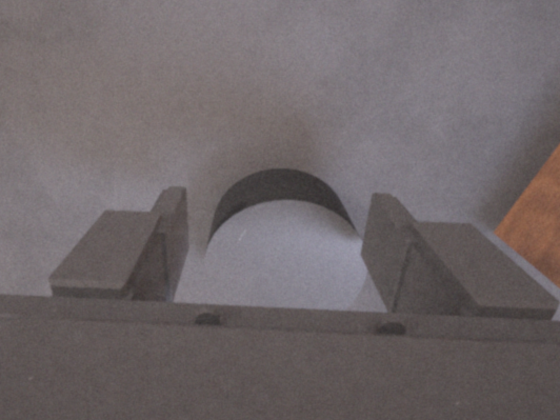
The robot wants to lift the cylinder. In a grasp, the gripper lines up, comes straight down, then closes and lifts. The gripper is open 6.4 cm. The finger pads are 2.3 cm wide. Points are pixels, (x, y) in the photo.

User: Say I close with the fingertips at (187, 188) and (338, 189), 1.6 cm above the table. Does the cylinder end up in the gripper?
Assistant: No.
